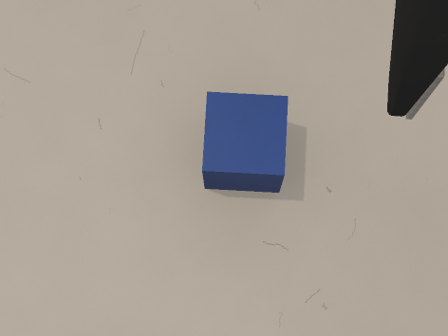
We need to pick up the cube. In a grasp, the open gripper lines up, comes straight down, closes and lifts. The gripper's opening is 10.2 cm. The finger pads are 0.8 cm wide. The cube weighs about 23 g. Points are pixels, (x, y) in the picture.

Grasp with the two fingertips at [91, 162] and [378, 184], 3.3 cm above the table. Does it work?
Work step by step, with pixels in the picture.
Way in: clear.
Between the pads: nothing. They close 0.3 cm short of it.
Answer: No.
